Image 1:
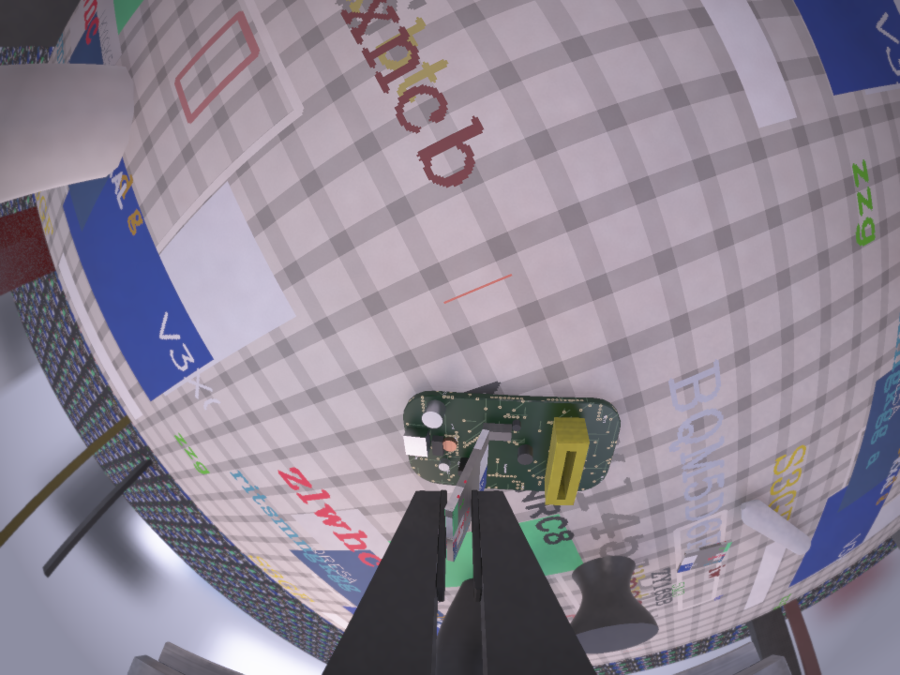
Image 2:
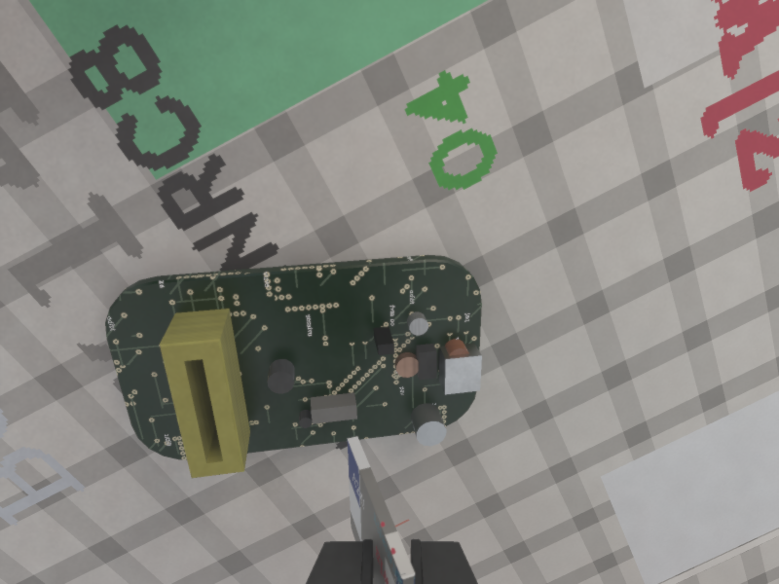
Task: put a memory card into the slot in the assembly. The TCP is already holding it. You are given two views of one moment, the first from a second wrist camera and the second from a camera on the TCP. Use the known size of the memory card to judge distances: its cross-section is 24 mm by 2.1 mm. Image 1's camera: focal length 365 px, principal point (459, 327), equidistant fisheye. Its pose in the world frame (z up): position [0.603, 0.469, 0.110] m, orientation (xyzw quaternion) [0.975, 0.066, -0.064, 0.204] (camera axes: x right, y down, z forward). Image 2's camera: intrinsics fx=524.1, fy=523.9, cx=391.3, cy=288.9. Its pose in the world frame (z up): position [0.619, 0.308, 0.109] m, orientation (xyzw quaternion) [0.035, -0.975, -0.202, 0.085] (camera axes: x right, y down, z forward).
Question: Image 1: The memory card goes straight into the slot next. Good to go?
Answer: Not yet. Tilt the memory card's back end 10° right, pivoting on its leading end. Shift the memory card 27.3 mm right and 17.7 mm away from the camera. Then push it straight in.
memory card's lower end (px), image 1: (484, 458)
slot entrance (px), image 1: (566, 477)
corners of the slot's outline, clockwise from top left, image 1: (566, 451), (576, 451), (565, 499), (556, 499)
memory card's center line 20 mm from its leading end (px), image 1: (464, 505)
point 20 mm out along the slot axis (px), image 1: (570, 520)
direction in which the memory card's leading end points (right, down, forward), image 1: [0.32, -0.37, 0.87]
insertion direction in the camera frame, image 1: [0.15, -0.39, 0.91]
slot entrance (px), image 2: (204, 413)
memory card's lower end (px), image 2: (353, 483)
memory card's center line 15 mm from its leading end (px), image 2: (375, 541)
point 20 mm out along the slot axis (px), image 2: (184, 487)
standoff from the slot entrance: 8.3 mm
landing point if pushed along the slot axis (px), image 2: (350, 455)
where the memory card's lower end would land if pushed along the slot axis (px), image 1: (486, 441)

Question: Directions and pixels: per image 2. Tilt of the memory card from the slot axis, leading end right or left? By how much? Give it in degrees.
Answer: 10° left

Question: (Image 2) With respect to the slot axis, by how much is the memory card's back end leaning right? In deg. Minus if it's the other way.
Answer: 10

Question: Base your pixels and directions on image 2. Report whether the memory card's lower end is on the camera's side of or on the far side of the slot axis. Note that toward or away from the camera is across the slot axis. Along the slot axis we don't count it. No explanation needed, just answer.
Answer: far side

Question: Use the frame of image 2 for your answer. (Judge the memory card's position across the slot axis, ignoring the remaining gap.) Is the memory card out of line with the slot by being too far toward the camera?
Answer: No
